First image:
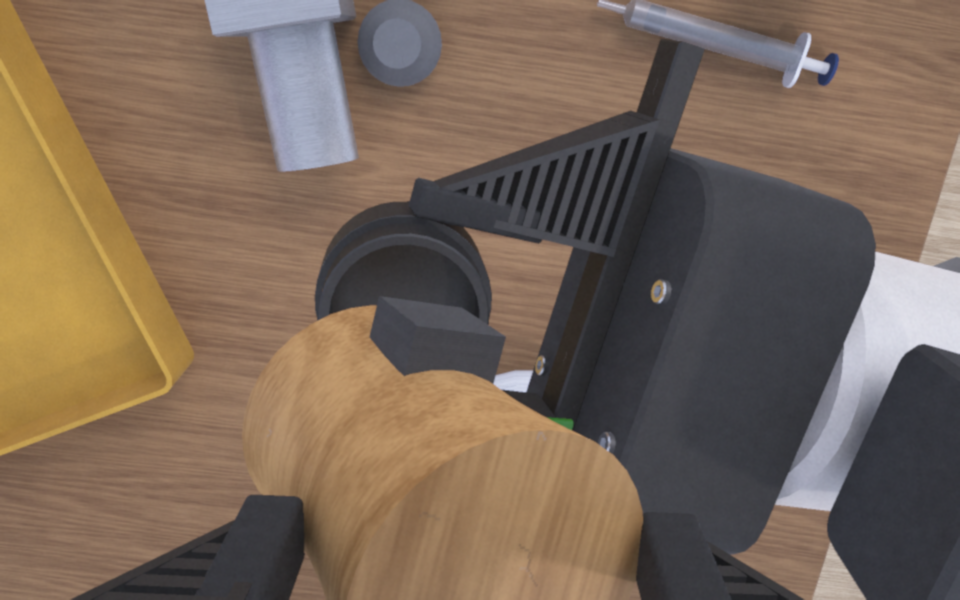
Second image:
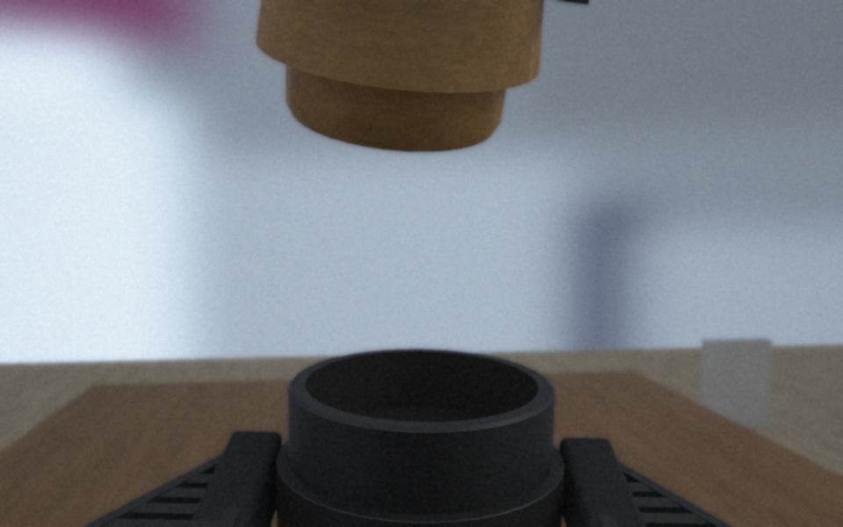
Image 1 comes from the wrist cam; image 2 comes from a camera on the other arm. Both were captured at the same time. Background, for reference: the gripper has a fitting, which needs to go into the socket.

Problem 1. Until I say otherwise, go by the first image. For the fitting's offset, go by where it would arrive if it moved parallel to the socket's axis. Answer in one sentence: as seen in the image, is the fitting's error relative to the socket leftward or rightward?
Its error is leftward.
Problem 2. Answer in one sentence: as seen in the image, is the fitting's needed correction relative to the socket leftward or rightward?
Its needed correction is rightward.
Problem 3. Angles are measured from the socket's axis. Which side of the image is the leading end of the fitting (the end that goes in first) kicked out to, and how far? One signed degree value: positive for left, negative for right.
21°
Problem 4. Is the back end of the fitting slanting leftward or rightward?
It slants rightward.
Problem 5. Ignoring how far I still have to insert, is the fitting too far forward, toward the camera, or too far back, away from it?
It's too far back.
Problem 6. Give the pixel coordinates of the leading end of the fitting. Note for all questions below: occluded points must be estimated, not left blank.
(345, 398)
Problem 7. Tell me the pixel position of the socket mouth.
(404, 317)
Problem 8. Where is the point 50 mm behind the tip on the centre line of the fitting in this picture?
(501, 581)
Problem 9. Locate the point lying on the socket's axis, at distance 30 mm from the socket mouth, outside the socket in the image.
(408, 379)
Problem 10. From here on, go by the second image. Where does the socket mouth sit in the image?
(421, 381)
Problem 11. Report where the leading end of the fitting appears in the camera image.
(393, 115)
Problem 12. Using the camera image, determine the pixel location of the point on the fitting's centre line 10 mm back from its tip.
(400, 36)
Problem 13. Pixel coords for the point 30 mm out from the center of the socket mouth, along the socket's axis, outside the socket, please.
(426, 134)
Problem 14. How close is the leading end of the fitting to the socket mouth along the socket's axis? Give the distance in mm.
32.7 mm
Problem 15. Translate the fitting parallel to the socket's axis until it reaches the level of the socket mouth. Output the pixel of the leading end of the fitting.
(390, 361)
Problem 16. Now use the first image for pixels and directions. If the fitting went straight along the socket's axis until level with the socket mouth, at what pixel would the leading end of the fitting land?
(354, 327)
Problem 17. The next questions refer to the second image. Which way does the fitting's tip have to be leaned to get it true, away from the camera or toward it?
Toward
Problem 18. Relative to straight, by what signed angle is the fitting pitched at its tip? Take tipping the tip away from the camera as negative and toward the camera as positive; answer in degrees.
-21°
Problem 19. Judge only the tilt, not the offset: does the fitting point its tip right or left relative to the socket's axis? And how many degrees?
left, 5°
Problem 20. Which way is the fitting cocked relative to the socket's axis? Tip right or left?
left
